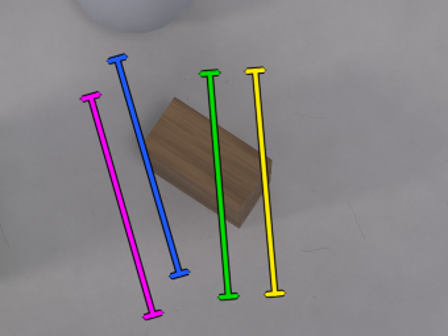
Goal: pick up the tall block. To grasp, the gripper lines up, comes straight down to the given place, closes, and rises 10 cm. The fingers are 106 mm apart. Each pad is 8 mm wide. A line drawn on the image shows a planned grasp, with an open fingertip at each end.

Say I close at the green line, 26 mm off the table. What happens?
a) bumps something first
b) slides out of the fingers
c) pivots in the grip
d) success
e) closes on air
d
